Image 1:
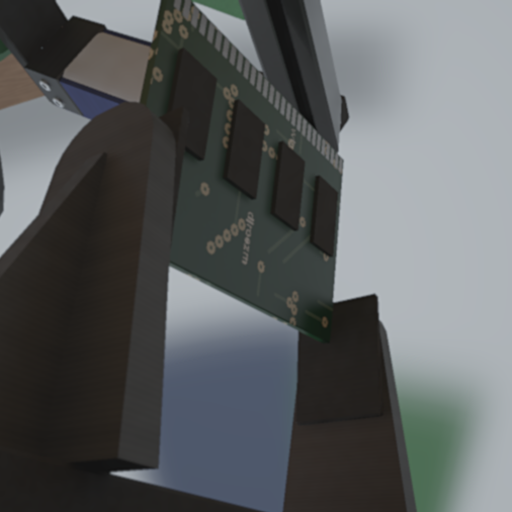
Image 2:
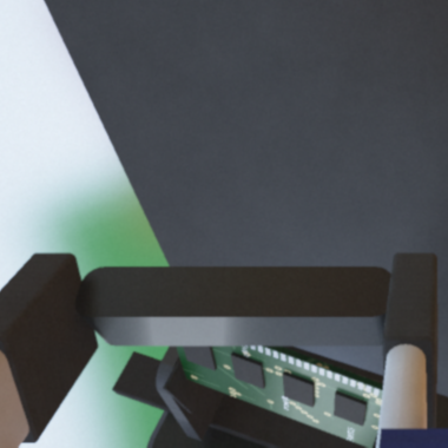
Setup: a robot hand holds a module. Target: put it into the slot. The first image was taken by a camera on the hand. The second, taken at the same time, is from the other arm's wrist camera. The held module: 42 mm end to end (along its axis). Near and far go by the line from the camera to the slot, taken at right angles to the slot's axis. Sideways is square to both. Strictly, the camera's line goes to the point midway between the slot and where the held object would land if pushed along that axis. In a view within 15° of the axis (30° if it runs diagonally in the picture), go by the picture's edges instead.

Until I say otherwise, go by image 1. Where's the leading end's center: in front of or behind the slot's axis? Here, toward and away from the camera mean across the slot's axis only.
in front

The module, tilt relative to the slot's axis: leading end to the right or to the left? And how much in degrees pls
0 degrees

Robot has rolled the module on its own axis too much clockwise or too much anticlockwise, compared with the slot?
anticlockwise

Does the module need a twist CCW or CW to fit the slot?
It needs an 18° twist CW.

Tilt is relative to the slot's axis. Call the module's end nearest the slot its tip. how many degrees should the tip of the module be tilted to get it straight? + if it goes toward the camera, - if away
-8°

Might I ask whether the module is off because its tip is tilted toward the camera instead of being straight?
Yes

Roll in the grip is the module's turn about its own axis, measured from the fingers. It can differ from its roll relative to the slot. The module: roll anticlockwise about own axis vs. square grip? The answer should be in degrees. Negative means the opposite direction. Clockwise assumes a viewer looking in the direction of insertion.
0

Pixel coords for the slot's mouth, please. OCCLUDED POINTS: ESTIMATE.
(289, 57)

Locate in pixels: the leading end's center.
(271, 87)

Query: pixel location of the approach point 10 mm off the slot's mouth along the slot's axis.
(285, 95)

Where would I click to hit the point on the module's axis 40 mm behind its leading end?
(245, 290)

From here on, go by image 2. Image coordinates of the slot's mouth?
(253, 320)

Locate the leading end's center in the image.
(274, 346)

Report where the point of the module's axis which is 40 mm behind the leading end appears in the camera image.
(280, 408)

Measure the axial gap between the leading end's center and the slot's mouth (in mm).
10.7 mm

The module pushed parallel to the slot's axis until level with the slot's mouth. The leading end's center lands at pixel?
(265, 328)

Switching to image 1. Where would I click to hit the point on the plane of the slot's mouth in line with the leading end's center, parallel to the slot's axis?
(276, 46)
